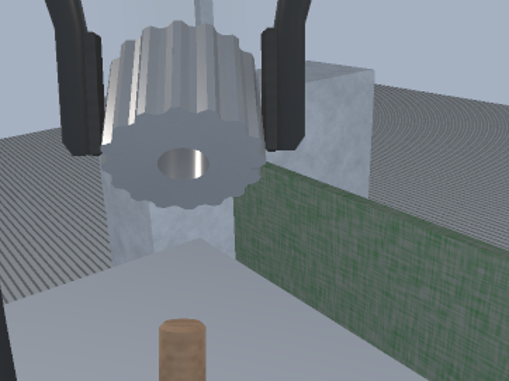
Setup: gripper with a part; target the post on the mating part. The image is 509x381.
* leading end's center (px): (183, 164)
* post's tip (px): (182, 322)
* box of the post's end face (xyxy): [163, 318, 201, 326]
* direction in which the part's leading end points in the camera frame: [0.01, 0.82, -0.58]
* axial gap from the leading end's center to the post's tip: 24.1 mm
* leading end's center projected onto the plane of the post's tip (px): (183, 331)
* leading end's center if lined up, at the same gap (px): (182, 167)
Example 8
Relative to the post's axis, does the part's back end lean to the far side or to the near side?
far side
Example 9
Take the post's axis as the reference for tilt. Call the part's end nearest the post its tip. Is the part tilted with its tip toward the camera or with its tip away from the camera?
It's tilted 33.8° with its tip toward the camera.
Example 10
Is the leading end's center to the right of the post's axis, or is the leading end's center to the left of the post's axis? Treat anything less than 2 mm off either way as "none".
none
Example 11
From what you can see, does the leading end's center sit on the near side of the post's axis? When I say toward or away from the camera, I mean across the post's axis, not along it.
yes
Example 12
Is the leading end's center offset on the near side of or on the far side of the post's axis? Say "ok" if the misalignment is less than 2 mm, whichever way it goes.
near side
